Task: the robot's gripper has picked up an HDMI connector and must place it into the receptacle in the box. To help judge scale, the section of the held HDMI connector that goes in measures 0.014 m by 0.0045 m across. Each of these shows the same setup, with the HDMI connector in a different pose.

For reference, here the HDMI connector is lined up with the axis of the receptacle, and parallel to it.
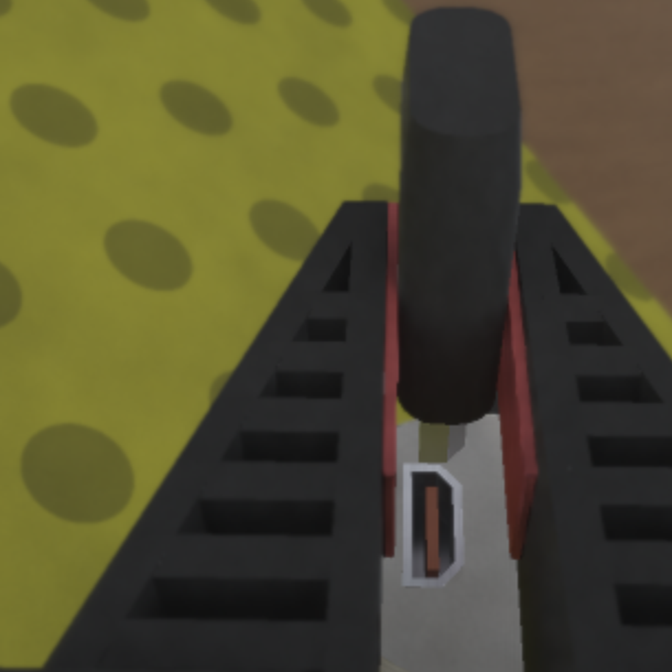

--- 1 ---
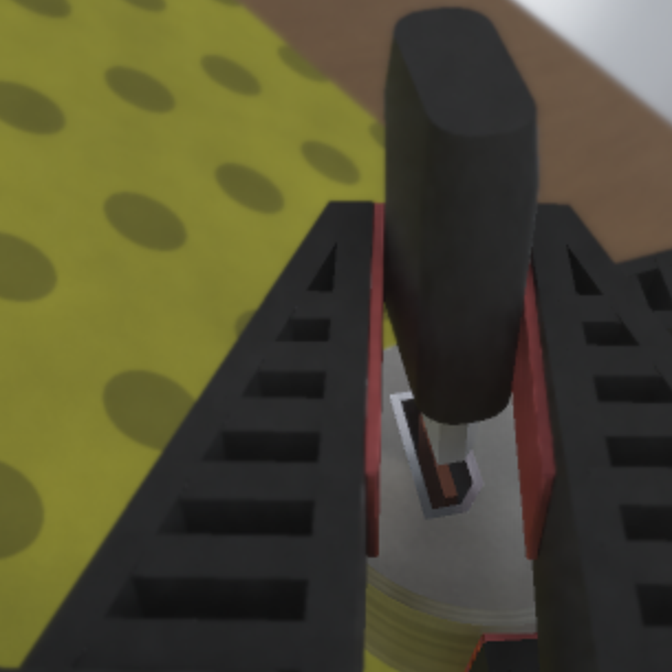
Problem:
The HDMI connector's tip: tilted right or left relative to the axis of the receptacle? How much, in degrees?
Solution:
0°
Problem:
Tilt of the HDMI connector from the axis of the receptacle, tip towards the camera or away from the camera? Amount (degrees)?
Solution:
0°
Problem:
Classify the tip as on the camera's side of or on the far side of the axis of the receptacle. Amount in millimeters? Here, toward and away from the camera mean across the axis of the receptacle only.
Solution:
0 mm
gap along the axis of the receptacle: 7 mm

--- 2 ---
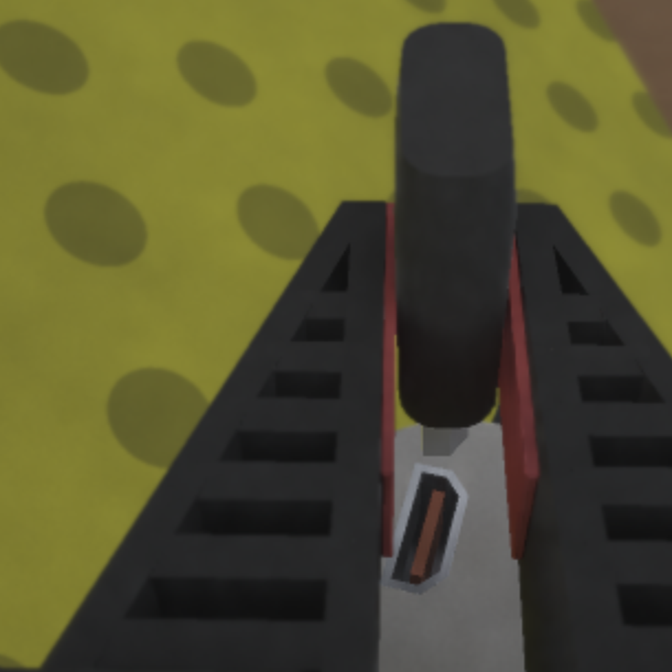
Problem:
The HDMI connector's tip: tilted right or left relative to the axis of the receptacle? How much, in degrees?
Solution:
right, 1°
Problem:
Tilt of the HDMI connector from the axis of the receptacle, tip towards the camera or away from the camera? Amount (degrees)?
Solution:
away, 6°
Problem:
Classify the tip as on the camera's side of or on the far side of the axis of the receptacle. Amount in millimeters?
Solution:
far side, 5 mm
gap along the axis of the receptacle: 18 mm
